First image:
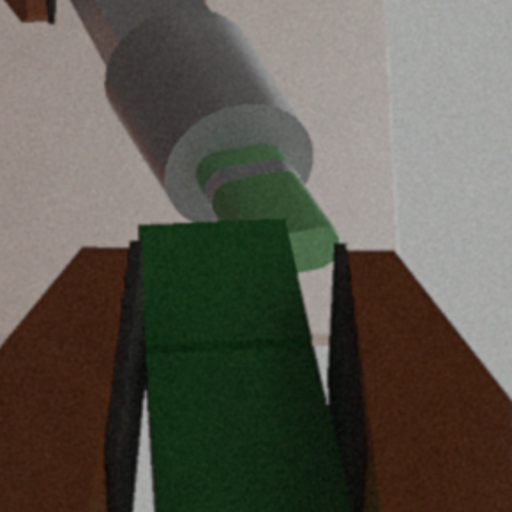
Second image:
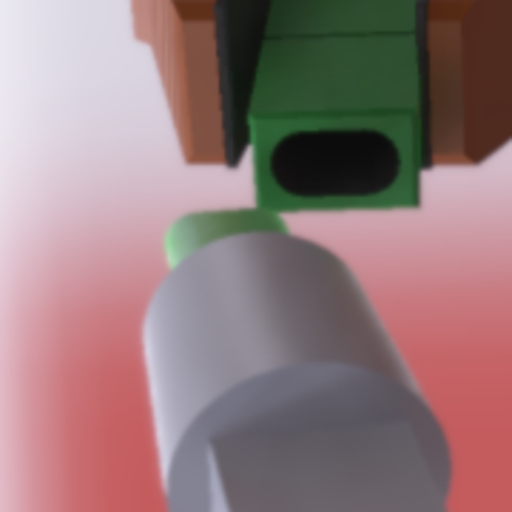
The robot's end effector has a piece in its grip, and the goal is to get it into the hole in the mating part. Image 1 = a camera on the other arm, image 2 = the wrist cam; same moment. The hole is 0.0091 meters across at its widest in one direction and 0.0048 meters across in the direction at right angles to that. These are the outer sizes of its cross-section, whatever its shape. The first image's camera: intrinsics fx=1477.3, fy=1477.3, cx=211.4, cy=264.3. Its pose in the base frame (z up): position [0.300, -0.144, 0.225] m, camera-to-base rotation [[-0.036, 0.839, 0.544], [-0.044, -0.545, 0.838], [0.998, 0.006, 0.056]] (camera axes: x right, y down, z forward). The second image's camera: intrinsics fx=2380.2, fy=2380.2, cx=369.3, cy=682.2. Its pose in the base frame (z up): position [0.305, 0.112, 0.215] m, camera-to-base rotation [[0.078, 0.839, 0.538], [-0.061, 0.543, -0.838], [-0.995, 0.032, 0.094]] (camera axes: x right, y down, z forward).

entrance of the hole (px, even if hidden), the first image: [211, 258]
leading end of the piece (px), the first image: [294, 253]
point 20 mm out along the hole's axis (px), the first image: [194, 139]
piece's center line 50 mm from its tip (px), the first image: [147, 23]
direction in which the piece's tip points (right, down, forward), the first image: [0.28, 0.52, -0.81]
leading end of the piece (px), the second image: [226, 238]
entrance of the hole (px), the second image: [335, 163]
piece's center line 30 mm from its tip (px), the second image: [293, 434]
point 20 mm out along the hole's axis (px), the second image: [322, 278]
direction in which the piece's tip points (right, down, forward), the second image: [-0.18, -0.53, 0.83]
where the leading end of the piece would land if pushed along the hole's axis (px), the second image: [232, 210]
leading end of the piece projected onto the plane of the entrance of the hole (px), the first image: [301, 287]
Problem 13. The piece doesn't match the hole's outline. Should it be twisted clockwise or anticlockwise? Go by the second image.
anticlockwise
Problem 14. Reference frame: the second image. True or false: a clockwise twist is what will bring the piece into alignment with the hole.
False
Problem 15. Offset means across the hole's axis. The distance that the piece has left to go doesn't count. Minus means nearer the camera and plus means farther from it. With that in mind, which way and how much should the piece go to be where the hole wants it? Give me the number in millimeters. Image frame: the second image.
-4.7 mm
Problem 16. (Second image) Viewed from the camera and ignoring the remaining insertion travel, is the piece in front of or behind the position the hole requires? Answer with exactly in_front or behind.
behind
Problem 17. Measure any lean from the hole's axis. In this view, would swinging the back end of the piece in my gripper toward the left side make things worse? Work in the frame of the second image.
No
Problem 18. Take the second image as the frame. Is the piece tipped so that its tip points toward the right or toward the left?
Its tip points toward the left.
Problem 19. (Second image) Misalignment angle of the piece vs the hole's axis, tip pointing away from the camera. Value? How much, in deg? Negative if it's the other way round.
2
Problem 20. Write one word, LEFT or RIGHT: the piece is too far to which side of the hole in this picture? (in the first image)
RIGHT
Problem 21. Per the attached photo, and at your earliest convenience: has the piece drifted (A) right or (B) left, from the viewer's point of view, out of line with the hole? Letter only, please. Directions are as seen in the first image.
A
